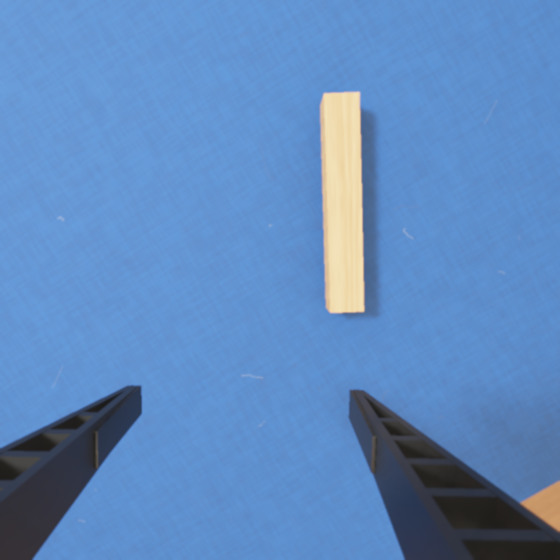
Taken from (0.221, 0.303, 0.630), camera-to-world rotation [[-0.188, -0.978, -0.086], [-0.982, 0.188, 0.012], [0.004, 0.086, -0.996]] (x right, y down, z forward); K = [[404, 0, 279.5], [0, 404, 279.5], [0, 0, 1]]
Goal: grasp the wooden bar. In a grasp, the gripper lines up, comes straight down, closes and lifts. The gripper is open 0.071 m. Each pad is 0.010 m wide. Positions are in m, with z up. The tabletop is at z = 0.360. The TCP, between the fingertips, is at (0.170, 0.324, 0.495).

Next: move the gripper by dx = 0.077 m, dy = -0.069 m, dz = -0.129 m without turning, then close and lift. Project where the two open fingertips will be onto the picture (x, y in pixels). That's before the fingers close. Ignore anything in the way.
(289, 188) and (399, 191)

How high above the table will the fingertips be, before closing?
0.006 m

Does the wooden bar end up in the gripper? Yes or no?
Yes

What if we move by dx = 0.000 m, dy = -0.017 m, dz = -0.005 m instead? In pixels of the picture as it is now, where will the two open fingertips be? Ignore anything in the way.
(193, 385) and (393, 389)

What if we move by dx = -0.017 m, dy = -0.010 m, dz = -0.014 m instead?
(189, 424) and (375, 427)
